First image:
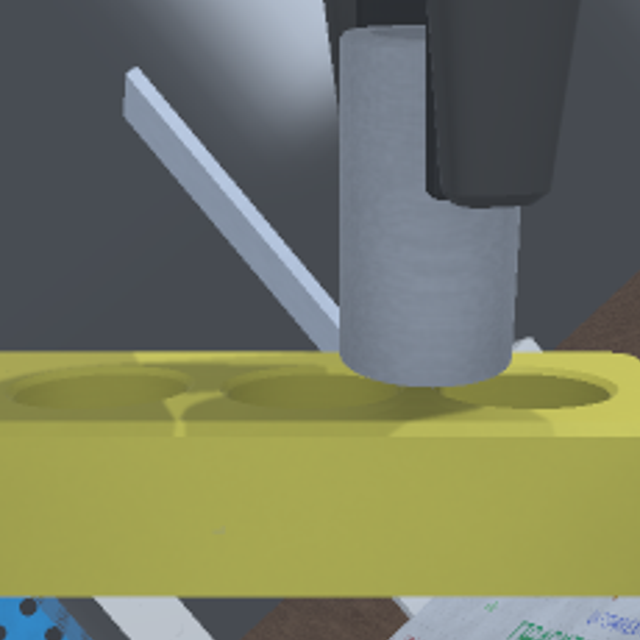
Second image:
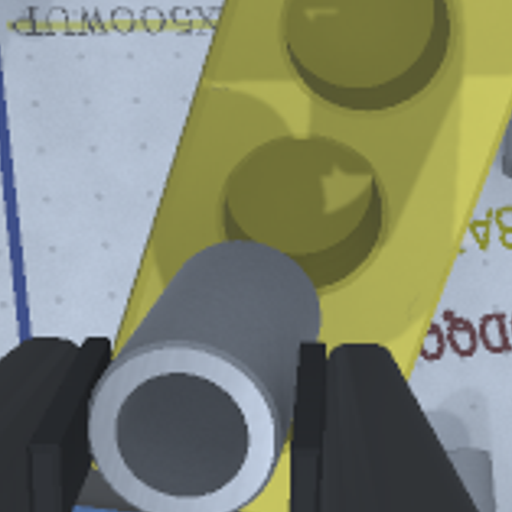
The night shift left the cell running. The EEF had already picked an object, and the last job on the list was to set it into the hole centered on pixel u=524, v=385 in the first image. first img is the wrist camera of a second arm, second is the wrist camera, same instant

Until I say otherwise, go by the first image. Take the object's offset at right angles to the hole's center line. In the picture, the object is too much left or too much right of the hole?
Too much left

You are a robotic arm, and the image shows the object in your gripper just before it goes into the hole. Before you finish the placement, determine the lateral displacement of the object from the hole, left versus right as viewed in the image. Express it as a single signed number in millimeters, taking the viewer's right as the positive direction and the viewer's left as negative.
-10 mm

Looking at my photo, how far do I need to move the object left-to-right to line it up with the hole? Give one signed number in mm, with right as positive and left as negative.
+10 mm

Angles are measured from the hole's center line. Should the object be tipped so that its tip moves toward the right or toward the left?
Its tip should move toward the right.

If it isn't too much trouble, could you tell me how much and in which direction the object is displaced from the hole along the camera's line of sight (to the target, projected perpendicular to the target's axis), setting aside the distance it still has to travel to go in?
4 mm toward the camera

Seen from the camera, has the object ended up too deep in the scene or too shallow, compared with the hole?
Too shallow

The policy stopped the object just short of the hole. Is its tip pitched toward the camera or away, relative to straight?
Its tip is pitched away from the camera.

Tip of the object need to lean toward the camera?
Yes
